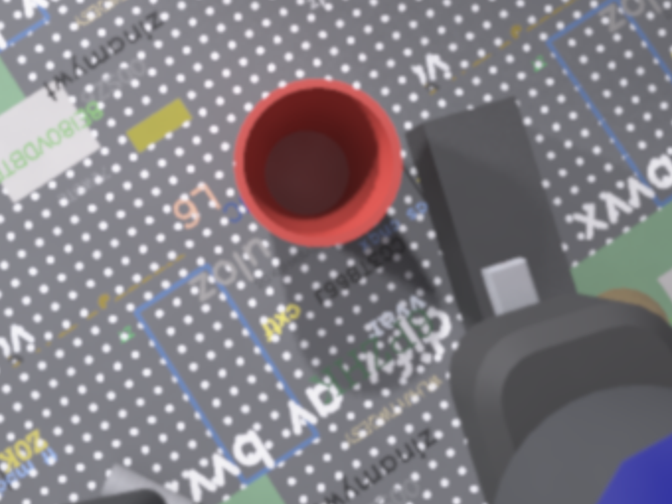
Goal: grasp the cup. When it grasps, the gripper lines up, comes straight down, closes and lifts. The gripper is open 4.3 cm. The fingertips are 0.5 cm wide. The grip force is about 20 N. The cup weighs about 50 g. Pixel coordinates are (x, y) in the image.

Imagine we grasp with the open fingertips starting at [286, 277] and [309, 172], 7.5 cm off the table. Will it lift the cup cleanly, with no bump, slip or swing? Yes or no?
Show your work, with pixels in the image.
Way in: clear.
The fingers overlap it by 0.9 cm from their tips.
Width at the pads: 0.3 cm
Once gripped, the pads press on it head-on.
Weight: about 50 g
Center of mass: [311, 168], 3.1 cm horizontally from the middle of where it's gripped
The pads can hold that.
Answer: Yes
